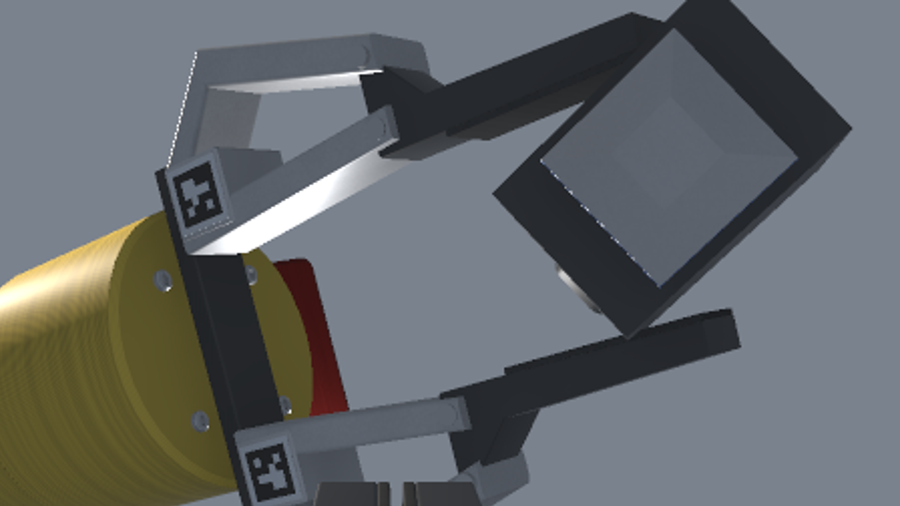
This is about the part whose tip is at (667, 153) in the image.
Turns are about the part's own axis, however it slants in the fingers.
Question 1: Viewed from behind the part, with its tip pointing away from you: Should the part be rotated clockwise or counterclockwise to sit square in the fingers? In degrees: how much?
29 deg counterclockwise

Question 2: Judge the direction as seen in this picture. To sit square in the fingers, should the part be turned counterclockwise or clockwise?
clockwise

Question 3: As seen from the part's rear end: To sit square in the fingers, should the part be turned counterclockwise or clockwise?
counterclockwise

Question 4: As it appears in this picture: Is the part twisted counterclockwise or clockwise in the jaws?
counterclockwise
